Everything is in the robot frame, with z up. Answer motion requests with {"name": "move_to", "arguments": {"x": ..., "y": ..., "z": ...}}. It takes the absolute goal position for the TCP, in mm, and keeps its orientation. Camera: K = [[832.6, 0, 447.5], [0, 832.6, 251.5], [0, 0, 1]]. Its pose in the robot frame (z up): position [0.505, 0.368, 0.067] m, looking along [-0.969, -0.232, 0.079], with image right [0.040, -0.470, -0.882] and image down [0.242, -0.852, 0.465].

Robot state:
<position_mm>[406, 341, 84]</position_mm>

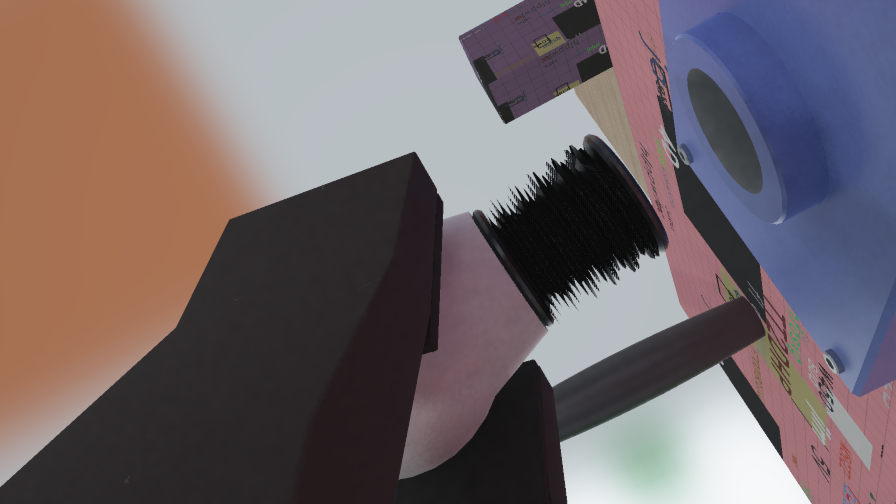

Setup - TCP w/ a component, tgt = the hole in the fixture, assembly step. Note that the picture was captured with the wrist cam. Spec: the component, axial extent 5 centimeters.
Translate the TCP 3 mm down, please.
{"name": "move_to", "arguments": {"x": 406, "y": 341, "z": 81}}

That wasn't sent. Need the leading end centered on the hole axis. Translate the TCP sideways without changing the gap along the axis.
{"name": "move_to", "arguments": {"x": 394, "y": 339, "z": 84}}
